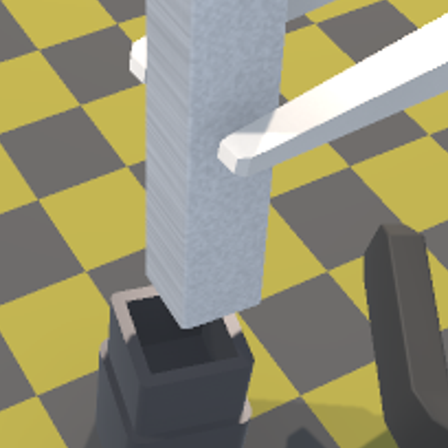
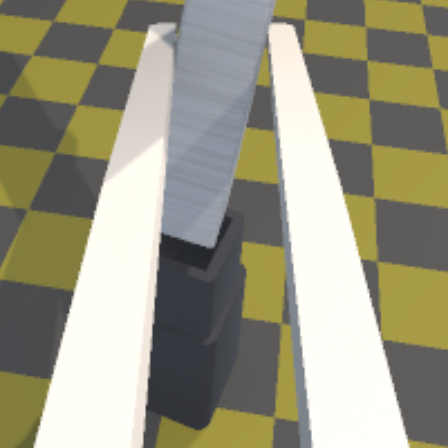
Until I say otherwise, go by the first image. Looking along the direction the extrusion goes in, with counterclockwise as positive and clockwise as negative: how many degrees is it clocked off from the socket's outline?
8°
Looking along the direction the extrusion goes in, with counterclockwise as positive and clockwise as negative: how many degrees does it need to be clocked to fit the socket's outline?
-8°
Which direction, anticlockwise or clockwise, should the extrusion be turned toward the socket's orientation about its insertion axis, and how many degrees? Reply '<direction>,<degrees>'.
clockwise,8
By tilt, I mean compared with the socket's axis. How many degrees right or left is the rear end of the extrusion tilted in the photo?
4° left.
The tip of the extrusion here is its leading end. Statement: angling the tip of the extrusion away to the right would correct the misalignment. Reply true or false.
false
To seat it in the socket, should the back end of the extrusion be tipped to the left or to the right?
right
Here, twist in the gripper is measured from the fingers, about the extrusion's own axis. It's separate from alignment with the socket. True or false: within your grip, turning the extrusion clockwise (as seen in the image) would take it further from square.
True
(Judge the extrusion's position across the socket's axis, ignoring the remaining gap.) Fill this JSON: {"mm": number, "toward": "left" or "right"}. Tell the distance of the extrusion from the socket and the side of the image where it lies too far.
{"mm": 3, "toward": "right"}
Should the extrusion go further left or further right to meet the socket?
left
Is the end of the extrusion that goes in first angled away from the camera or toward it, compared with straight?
toward
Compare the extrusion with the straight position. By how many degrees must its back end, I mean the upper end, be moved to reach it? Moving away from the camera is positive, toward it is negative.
-5°
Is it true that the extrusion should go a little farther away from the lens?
No
